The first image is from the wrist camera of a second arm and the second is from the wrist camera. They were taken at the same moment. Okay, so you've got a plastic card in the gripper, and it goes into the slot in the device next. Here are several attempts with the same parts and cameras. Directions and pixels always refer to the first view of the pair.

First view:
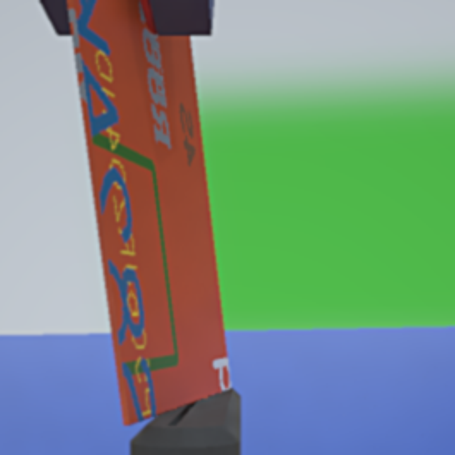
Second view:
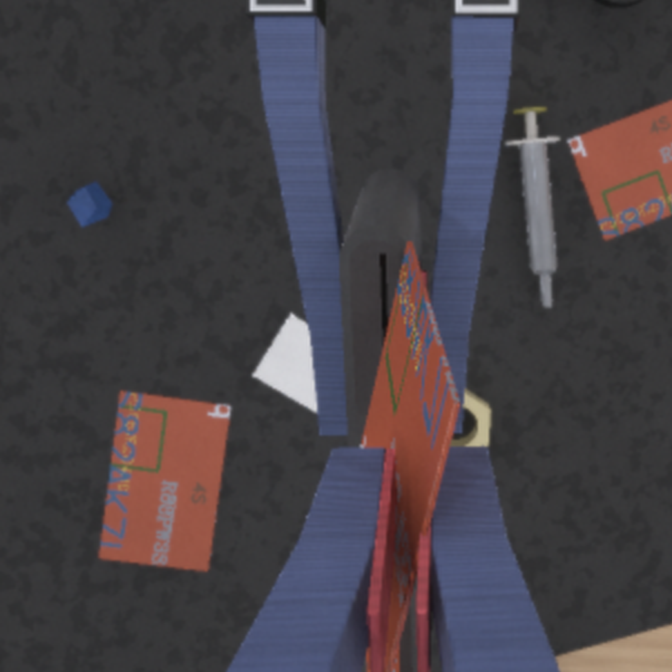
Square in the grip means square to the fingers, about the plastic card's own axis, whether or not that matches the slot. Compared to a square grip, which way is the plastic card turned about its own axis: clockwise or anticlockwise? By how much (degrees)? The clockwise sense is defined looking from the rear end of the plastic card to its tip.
clockwise, 13.9°
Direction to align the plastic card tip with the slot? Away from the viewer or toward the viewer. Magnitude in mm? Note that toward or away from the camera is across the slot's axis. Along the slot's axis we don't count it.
away, 3.8 mm
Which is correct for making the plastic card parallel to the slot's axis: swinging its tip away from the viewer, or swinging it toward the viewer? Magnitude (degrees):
toward, 0.7°

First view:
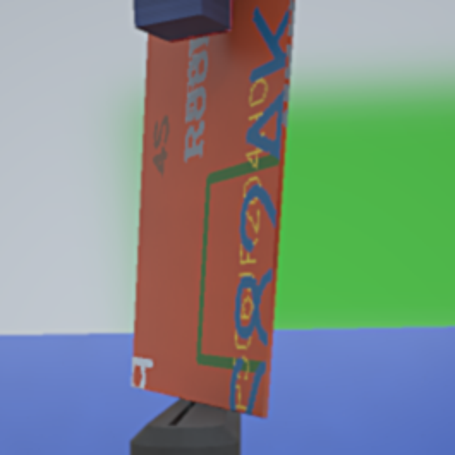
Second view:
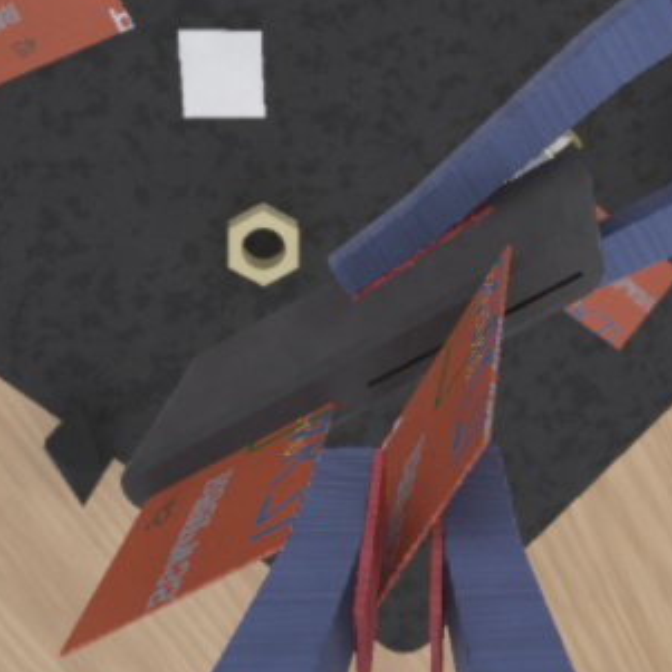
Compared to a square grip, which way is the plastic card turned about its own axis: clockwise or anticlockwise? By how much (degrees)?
clockwise, 30.4°
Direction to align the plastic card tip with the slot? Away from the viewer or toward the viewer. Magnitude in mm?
toward, 6.5 mm
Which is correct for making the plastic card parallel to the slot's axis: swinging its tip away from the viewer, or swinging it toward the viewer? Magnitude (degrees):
toward, 1.5°

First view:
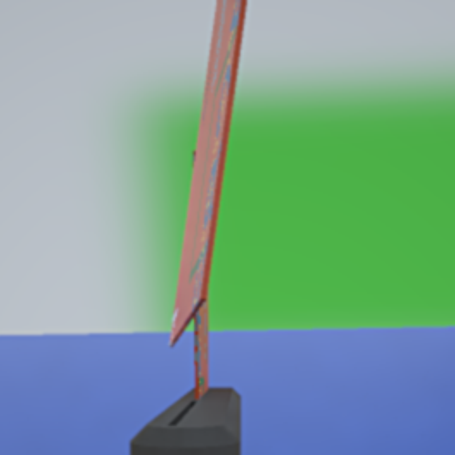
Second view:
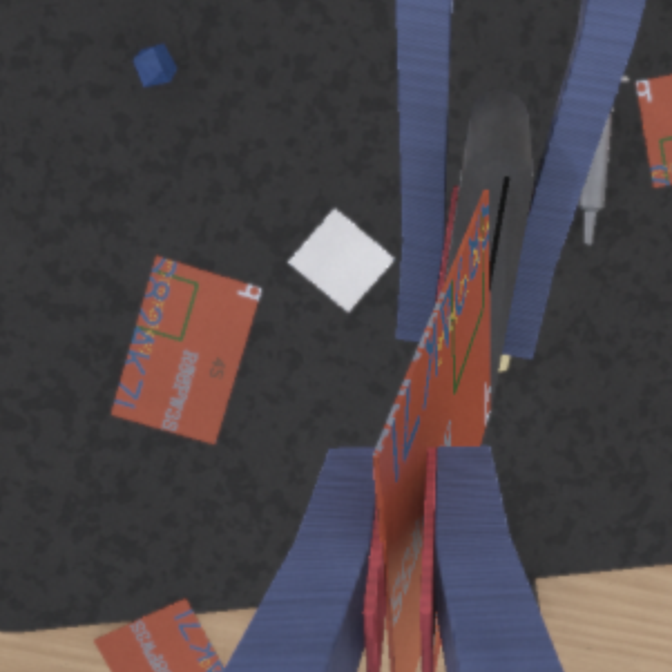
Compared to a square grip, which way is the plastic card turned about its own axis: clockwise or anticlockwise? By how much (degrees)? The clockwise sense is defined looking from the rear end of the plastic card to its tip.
anticlockwise, 0.8°
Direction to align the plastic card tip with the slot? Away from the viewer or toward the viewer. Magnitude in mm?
away, 2.7 mm
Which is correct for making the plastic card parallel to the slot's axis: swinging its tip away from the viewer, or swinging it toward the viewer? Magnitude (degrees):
away, 7.3°

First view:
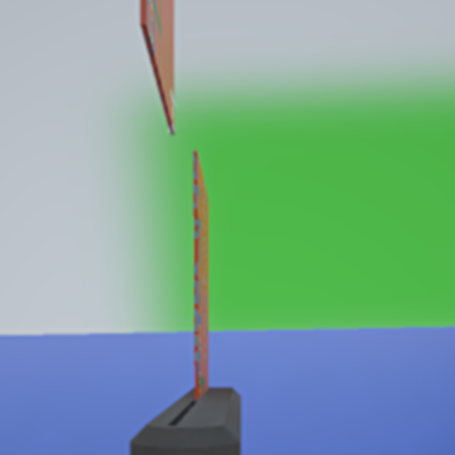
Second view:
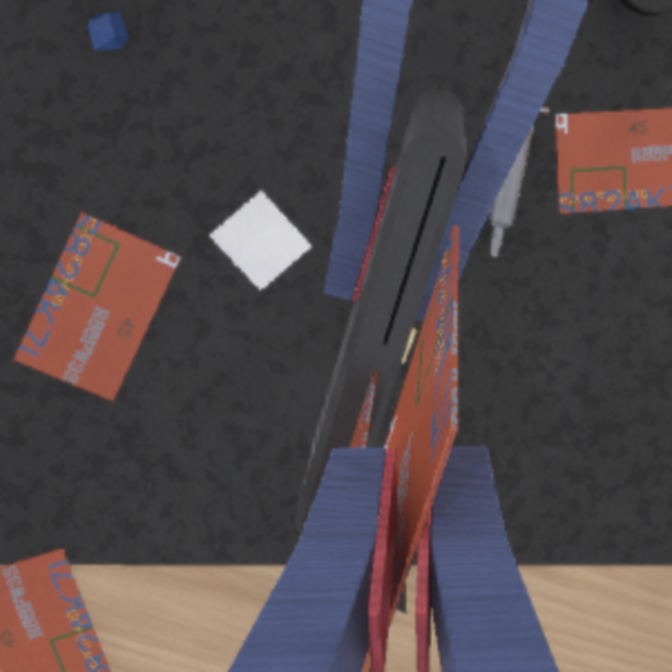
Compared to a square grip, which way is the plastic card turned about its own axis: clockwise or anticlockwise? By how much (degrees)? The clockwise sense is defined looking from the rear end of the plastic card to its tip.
clockwise, 17.2°
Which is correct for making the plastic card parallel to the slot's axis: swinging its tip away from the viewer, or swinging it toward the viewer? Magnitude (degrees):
away, 0.2°

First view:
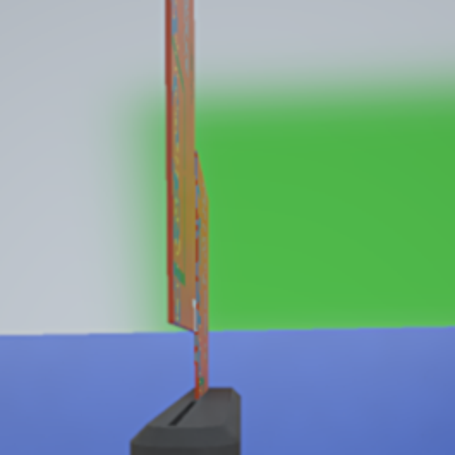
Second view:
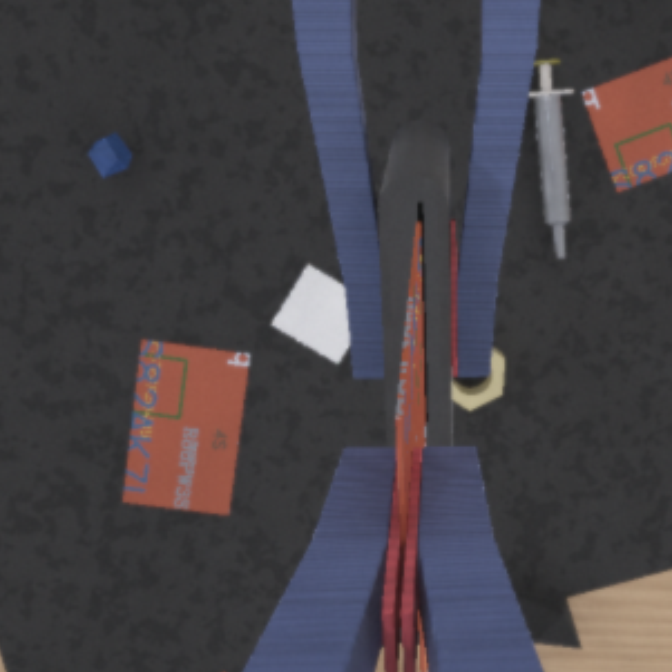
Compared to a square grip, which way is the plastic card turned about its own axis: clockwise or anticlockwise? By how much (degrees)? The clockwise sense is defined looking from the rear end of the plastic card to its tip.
0.0°
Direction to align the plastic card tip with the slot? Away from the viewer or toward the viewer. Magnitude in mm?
0.0 mm
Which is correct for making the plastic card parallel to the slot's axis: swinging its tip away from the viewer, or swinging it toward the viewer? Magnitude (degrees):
0.0°

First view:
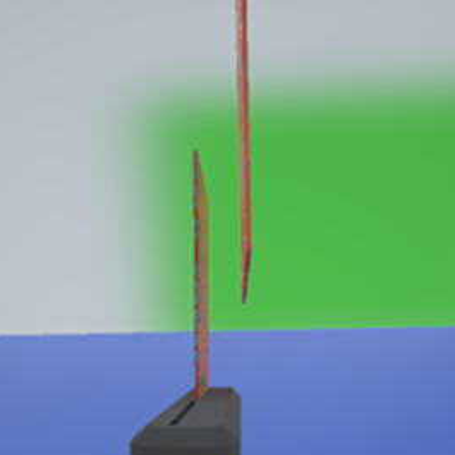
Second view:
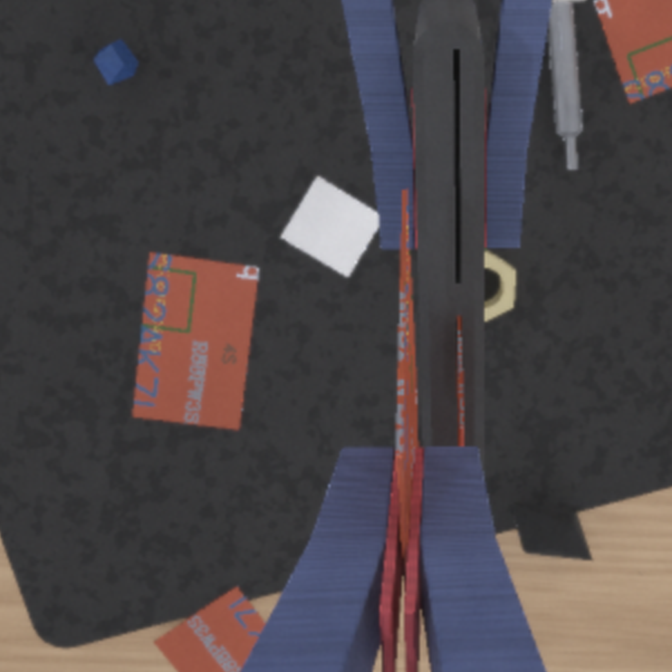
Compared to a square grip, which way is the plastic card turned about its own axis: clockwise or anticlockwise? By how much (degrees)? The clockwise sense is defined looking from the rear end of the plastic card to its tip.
anticlockwise, 0.8°
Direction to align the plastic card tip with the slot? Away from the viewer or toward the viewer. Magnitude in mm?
toward, 21.9 mm
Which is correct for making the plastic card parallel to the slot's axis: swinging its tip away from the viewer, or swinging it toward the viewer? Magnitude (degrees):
away, 5.9°
